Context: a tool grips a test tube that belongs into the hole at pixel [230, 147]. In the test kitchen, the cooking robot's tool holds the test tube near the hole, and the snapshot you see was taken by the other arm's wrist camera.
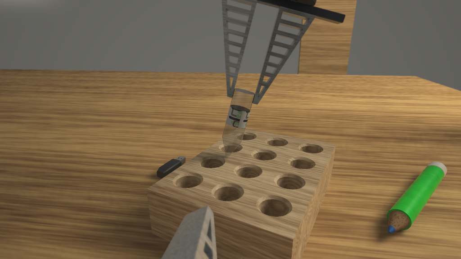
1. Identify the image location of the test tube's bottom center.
[227, 154]
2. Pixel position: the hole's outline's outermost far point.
[230, 143]
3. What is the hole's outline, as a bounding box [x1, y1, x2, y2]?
[220, 143, 240, 151]
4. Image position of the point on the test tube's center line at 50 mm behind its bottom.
[241, 102]
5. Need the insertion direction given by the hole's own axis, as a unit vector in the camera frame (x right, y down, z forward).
[0.00, 0.94, 0.34]
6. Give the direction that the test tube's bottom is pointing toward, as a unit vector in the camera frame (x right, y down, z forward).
[-0.24, 0.92, 0.30]
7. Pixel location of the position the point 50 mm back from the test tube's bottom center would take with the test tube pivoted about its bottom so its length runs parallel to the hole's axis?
[227, 101]
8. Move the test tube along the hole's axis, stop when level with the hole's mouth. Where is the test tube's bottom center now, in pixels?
[227, 156]
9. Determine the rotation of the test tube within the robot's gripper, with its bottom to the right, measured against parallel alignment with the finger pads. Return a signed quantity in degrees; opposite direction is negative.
0.0
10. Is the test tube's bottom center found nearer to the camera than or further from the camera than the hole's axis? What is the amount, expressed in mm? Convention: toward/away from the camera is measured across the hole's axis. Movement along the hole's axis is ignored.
Unclear from this view: probably between 29 mm nearer and 18 mm nearer. A closer look or another angle would help.
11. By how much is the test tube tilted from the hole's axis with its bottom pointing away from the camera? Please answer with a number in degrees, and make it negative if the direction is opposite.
-2.2
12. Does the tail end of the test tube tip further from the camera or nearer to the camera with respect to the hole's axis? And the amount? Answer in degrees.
Further, 2.2 deg
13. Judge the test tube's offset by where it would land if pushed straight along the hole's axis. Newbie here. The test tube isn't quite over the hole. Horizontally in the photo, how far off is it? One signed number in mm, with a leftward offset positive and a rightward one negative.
+3 mm
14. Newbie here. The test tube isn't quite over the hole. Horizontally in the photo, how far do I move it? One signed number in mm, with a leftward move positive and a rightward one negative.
-3 mm
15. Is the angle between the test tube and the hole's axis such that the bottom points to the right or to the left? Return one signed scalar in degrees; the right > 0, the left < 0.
-14.3
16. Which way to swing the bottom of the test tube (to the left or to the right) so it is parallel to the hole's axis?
Right
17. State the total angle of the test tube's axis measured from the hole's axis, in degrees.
14.5 deg
